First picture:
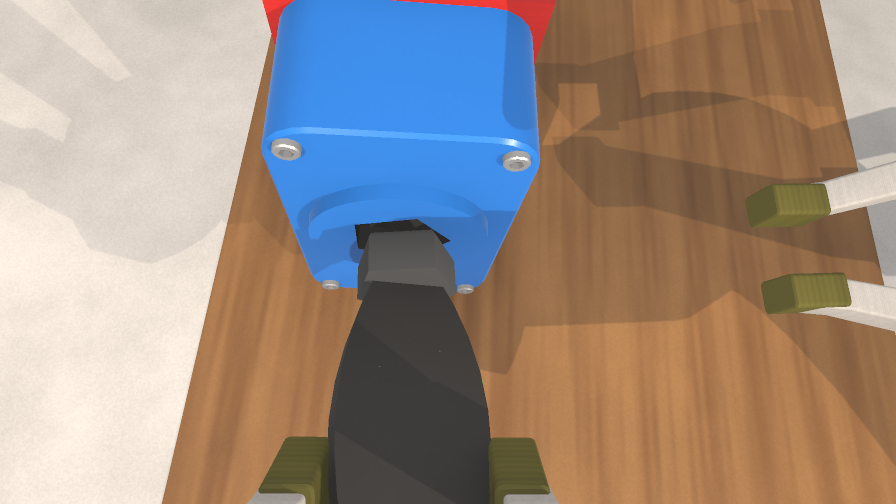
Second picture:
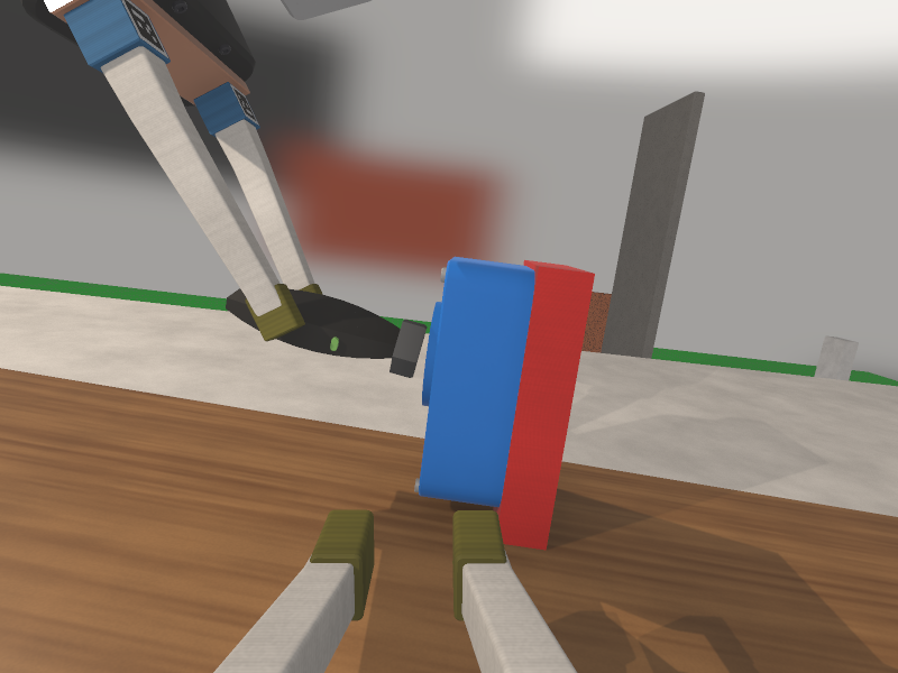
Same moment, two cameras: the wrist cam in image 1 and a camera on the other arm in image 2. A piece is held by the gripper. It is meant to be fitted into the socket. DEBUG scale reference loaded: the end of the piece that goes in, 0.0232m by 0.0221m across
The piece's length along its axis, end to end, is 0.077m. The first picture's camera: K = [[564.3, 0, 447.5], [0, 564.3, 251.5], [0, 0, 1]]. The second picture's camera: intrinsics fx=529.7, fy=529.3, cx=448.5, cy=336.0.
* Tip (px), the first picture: [404, 252]
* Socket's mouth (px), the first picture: [399, 238]
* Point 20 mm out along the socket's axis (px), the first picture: [395, 320]
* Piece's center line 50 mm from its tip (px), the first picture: [409, 477]
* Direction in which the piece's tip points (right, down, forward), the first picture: [-0.06, -0.87, 0.50]
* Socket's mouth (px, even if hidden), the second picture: [430, 353]
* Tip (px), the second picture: [420, 350]
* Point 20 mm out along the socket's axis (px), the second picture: [381, 346]
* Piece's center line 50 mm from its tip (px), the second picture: [300, 316]
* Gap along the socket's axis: 4 mm
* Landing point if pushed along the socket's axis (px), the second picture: [430, 351]
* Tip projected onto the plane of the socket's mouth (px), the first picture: [405, 237]
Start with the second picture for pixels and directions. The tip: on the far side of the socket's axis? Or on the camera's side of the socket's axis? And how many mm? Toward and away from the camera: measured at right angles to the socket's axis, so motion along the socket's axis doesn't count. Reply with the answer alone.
Camera's side, 2 mm
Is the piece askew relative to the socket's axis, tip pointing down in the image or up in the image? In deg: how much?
Down, 8.0 degrees
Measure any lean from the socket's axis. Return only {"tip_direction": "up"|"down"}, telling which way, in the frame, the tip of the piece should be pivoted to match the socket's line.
{"tip_direction": "up"}
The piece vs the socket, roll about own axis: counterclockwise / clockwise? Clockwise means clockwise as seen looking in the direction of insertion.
Clockwise
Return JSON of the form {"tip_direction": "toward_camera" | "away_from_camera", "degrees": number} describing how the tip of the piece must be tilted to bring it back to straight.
{"tip_direction": "toward_camera", "degrees": 4.5}
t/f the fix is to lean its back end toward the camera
false
